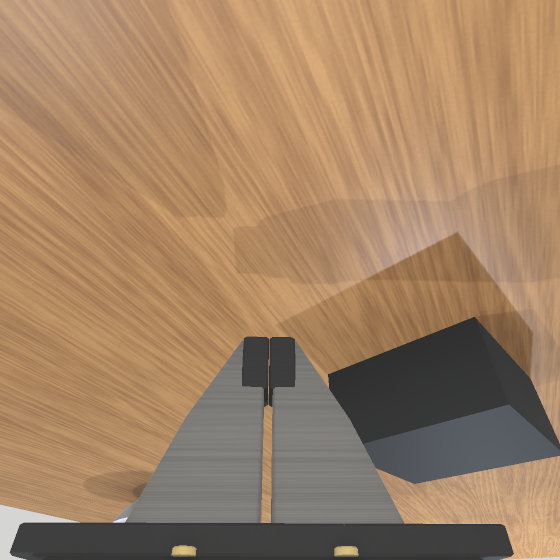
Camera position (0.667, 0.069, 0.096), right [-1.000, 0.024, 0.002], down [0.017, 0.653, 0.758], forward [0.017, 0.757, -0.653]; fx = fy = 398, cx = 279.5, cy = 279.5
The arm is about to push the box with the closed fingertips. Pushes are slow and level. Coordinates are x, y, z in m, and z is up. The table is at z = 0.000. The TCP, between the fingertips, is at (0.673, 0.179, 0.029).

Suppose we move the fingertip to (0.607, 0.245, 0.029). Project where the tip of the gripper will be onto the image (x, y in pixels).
(424, 423)

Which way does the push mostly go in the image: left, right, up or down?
right

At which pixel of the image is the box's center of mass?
(440, 412)

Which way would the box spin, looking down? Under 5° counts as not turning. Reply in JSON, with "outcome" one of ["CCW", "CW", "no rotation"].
{"outcome": "no rotation"}
